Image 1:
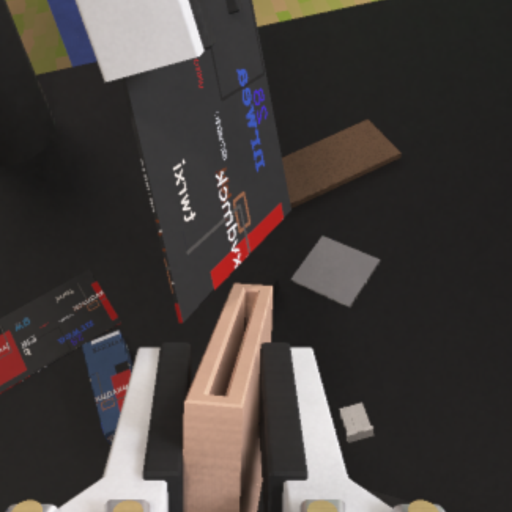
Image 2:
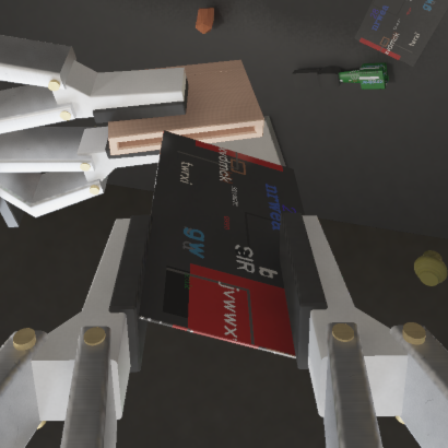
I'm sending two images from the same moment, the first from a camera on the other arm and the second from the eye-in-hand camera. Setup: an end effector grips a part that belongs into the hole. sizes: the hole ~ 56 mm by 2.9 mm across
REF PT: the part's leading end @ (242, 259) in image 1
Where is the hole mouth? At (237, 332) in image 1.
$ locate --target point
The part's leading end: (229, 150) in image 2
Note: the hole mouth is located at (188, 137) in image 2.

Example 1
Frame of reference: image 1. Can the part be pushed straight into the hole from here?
No. Tilt the part's tail end 12° right and 8° away from the camera, pivoting on its tip. Twist it 21° counterclockwise, as seen from its tail end. Shift the part 1 mm left and 15 mm toward the camera. Then slide it straight in.

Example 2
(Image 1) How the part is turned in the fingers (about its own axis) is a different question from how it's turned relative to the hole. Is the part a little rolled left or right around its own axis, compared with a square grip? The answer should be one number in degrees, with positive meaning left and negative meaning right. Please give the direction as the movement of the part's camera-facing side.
21
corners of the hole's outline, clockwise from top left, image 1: (245, 288), (257, 289), (224, 394), (208, 392)
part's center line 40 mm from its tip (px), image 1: (206, 87)
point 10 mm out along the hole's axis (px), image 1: (238, 285)
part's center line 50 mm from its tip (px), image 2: (234, 240)
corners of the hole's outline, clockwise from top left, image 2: (118, 143), (255, 126), (255, 131), (118, 148)
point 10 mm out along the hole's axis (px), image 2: (191, 154)
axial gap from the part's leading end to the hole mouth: 11 mm
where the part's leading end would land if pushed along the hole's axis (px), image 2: (223, 131)
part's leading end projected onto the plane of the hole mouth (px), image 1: (241, 307)

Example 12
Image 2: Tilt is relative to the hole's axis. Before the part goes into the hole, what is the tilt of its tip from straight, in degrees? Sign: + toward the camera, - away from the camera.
-13°
